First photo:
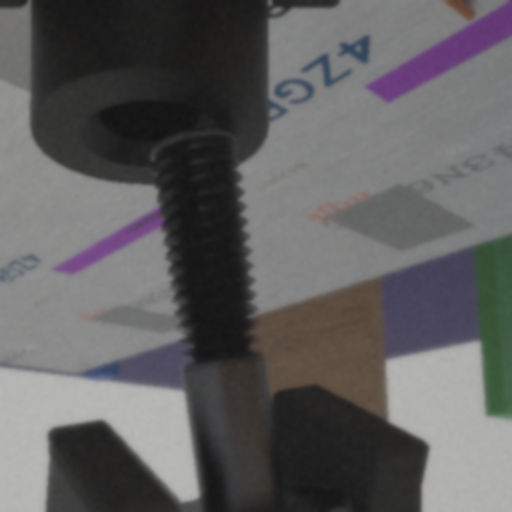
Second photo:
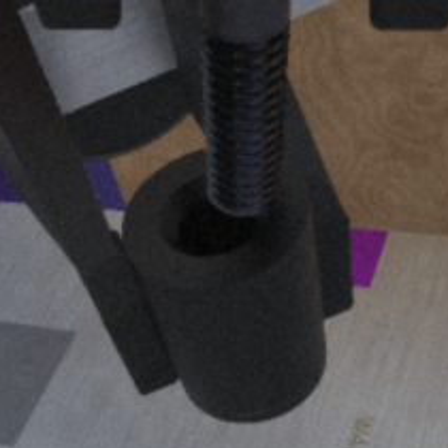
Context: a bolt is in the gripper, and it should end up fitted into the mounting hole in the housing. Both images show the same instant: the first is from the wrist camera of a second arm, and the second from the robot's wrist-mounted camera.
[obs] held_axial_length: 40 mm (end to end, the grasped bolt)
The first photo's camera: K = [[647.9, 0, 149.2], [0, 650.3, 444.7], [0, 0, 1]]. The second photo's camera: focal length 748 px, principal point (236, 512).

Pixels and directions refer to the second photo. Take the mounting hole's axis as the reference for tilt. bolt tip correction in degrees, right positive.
9.4
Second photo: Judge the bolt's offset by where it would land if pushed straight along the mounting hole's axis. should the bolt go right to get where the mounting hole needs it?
no
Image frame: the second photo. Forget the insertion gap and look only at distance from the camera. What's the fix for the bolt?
Move it toward the camera.
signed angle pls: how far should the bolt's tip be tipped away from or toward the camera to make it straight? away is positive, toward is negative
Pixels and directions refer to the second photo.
-4.1°
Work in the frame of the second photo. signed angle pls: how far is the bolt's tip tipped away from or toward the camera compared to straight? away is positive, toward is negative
+4.1°
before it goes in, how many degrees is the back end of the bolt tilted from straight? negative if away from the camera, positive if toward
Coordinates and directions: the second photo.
+4.1°
